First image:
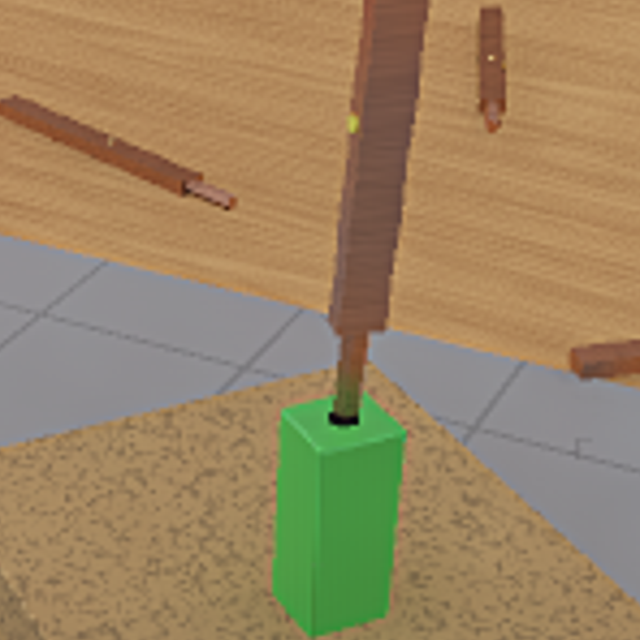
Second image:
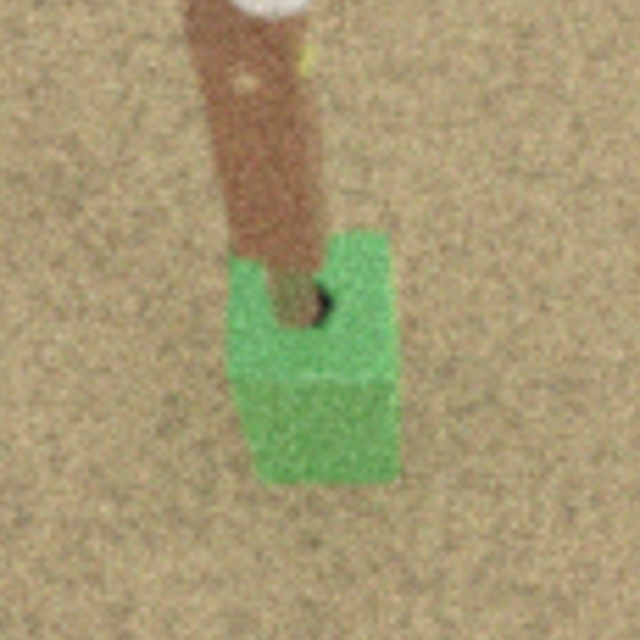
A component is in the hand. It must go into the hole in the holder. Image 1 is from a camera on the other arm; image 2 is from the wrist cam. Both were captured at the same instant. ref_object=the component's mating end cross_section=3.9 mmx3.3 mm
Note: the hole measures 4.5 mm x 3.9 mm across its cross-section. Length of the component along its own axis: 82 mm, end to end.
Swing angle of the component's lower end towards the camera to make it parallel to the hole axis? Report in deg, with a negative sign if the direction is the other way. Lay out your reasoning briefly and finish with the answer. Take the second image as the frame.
Lower end at (295, 312)
30 mm back along its center line: (265, 133)
If it were straight, that would be at (265, 162)
The difference has a component of 28.7 px farther from the camera
At about 14.24 px/mm, that's 28.7 / 14.24 = 2.0 mm
Its back end leans asin(2.0 / 30) = 4° that way, so its lower end points closer to the camera
=> -4

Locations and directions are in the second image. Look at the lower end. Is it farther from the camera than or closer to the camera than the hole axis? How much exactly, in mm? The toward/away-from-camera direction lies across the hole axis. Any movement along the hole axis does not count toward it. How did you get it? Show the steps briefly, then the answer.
The second image: lower end at (295, 312), hole at (308, 304)
The first image: lower end at (346, 411), hole at (342, 418)
Let g be the gap along the axis, d the offset away from the second image's camera, and s the offset to the right in the second image
s ≈ -1.1 mm
In the second image it looks -0.5 mm out along the axis: 0.33 g + 0.94 d + 0.01 s = -0.5
In the first image it looks 1.0 mm out along the axis: 0.85 g - 0.39 d - 0.35 s = 1.0
Solving: g = 0.4 mm, d = -0.7 mm
=> closer, 0.7 mm

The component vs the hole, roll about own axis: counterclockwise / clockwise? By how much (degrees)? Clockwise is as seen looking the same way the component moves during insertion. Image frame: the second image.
Can't tell exactly from this view: probably between 20° clockwise and 8° counterclockwise. I'd look again from closer, or from another side.
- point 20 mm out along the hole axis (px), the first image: (353, 281)
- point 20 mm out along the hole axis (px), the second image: (290, 209)
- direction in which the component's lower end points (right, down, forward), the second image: [0.04, 0.33, 0.94]
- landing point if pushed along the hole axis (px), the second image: (295, 314)
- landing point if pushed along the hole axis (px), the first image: (346, 414)

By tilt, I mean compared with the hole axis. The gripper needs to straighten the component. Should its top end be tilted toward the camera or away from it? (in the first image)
away

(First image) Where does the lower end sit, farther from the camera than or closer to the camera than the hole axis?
farther

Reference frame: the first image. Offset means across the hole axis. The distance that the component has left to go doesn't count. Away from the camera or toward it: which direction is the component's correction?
Toward the camera.
